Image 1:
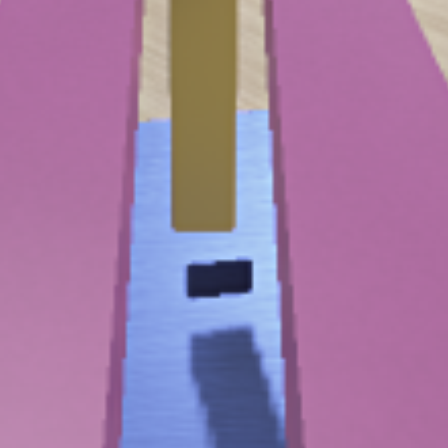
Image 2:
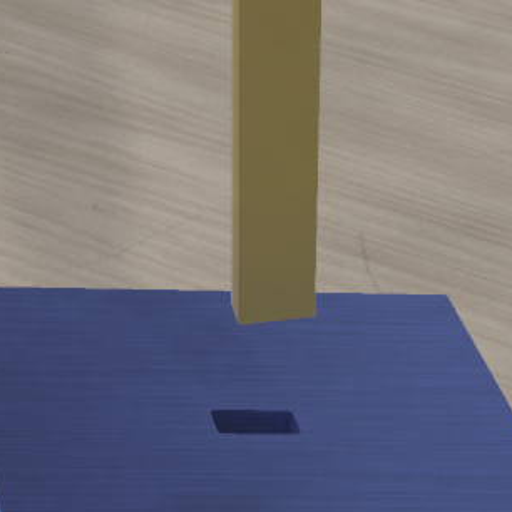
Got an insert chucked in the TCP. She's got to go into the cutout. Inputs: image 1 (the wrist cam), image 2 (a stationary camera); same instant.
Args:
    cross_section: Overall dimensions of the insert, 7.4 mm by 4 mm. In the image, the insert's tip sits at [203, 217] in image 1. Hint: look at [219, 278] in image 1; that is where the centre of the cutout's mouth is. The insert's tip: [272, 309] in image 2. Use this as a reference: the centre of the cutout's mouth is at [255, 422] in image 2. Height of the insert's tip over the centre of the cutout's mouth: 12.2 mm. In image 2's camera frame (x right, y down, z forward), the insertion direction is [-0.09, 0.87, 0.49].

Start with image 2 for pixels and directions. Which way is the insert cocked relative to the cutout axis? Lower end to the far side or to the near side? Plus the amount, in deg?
9° to the far side
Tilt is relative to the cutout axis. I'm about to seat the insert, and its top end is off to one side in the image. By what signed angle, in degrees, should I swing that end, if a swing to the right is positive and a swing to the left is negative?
6°
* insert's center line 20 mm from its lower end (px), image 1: [203, 89]
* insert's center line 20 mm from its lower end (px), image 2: [275, 127]
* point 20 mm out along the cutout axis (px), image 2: [281, 234]
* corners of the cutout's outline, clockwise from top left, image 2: [209, 409], [291, 410], [302, 434], [218, 433]
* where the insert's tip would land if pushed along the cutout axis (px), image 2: [257, 422]
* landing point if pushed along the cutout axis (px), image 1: [217, 278]
